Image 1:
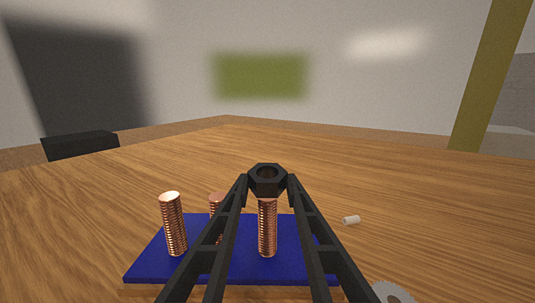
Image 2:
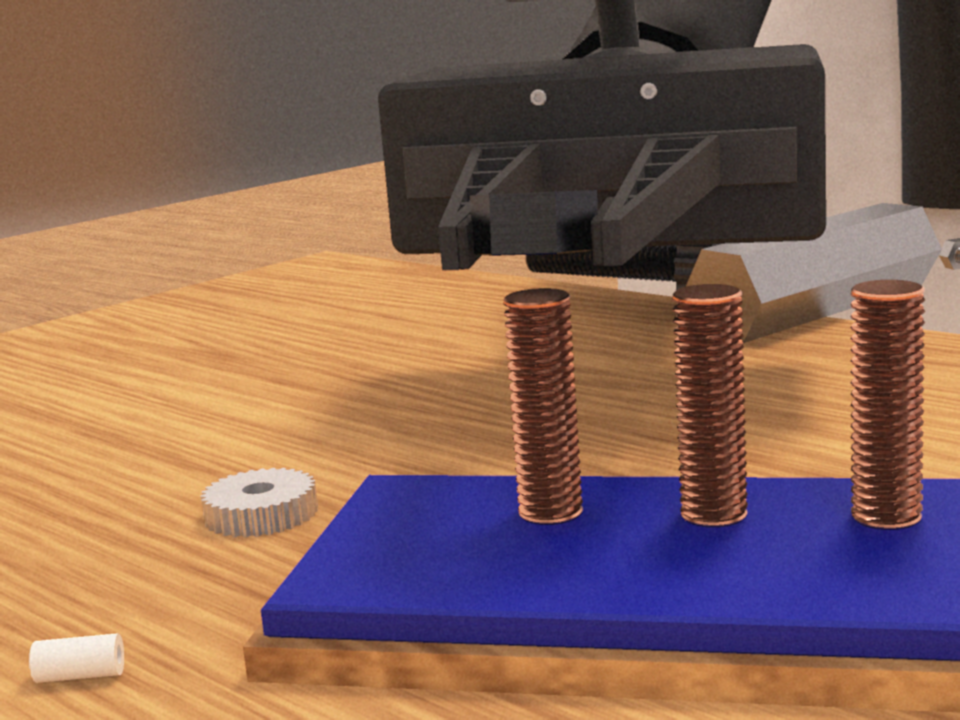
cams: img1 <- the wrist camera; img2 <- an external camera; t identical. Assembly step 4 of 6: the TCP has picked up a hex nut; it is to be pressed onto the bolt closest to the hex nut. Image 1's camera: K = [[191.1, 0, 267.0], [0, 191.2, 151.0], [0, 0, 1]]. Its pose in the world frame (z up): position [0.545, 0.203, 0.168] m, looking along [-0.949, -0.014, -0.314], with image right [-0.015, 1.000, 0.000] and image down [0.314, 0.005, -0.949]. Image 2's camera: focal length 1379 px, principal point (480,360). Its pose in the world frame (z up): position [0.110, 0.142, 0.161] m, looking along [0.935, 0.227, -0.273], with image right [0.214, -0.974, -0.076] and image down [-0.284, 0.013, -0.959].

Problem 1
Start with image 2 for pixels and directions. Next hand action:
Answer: Swing the hex nut's rear end 9° to the near side, pivoting on its leading end. Shift the hex nut 2 mm to the near side. Then push it straight on.
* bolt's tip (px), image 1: (267,196)
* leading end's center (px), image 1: (267,186)
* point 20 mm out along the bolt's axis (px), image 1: (267,173)
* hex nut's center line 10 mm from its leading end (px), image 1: (267,176)
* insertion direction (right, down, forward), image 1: [0.00, 0.95, 0.31]
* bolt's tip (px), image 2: (536,295)
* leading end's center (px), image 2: (535,252)
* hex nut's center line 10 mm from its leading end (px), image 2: (533,208)
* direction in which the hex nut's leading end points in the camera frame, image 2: [0.04, 0.99, 0.11]
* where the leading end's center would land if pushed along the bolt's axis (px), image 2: (537,293)
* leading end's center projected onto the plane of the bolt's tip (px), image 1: (267,198)
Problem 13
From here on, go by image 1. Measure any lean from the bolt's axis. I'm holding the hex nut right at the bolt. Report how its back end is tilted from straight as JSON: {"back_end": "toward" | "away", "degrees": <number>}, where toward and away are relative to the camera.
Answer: {"back_end": "toward", "degrees": 10}
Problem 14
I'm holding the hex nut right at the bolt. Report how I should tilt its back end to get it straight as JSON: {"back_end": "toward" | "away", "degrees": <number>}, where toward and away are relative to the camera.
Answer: {"back_end": "away", "degrees": 10}
